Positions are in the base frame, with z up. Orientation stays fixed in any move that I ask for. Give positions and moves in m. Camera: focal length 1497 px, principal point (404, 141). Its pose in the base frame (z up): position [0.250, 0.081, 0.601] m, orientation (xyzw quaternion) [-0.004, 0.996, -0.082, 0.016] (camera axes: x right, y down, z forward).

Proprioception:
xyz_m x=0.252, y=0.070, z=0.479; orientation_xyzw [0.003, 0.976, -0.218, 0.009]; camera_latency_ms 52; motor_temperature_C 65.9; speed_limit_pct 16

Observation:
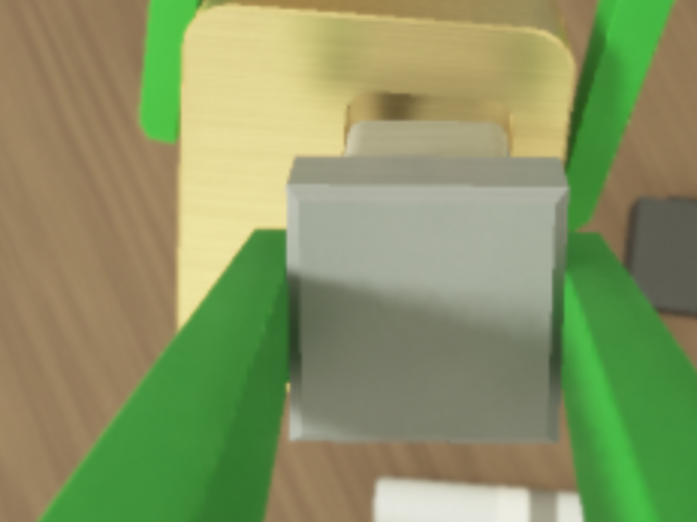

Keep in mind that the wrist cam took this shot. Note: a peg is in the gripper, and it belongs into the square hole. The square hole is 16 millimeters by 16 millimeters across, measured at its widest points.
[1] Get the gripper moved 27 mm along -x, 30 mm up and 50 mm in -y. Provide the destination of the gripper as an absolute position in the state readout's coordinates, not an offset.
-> x=0.225, y=0.020, z=0.509
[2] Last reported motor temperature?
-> 65.9 C
